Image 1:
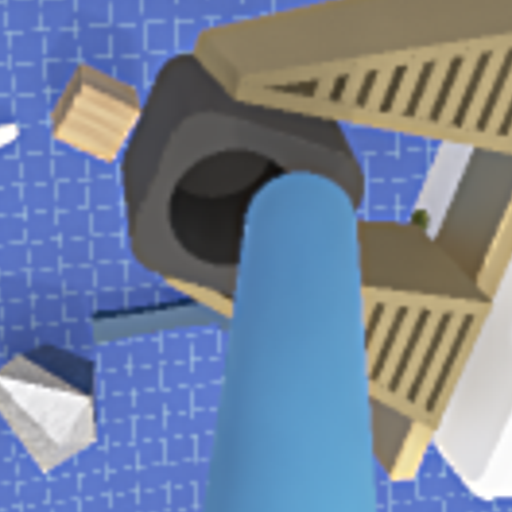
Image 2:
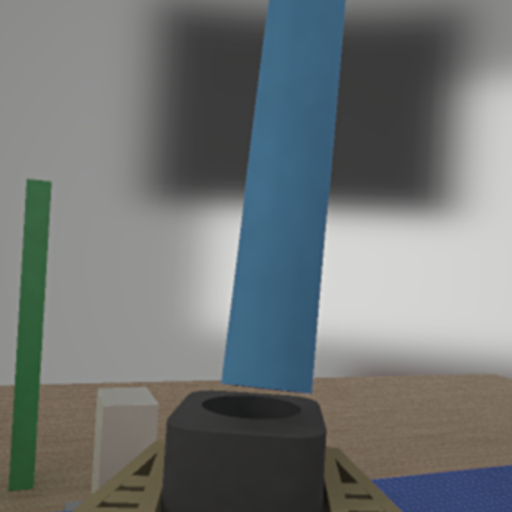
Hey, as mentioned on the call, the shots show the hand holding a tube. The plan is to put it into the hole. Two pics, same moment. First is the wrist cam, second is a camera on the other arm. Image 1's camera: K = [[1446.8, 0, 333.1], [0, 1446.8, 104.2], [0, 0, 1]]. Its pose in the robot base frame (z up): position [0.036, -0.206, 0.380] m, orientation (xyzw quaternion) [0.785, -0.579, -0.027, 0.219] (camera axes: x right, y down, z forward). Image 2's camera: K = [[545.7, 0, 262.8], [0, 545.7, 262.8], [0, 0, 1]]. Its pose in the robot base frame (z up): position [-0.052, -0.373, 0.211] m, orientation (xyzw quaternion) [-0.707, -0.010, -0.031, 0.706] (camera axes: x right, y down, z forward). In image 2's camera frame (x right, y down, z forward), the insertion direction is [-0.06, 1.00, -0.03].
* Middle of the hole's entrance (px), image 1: (233, 208)
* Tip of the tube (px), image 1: (301, 225)
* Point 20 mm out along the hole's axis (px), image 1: (250, 270)
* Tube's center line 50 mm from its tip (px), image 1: (295, 368)
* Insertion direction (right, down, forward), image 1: [-0.18, -0.37, 0.91]
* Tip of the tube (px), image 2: (266, 388)
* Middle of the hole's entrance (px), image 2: (251, 406)
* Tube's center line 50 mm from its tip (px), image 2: (292, 139)
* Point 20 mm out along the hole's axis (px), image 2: (257, 305)
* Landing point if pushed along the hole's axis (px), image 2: (264, 418)
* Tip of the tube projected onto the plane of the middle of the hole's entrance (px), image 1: (295, 209)
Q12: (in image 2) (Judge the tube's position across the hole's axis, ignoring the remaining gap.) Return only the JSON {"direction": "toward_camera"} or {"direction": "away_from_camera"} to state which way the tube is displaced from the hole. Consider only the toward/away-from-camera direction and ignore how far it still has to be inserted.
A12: {"direction": "toward_camera"}
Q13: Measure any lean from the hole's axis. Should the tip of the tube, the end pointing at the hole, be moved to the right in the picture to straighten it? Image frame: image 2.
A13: Yes
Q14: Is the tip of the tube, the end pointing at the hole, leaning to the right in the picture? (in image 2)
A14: No
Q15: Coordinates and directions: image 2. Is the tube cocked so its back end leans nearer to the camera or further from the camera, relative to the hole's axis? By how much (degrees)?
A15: Further, 12°
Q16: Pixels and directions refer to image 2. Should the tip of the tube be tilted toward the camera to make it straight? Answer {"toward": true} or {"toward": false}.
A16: {"toward": false}
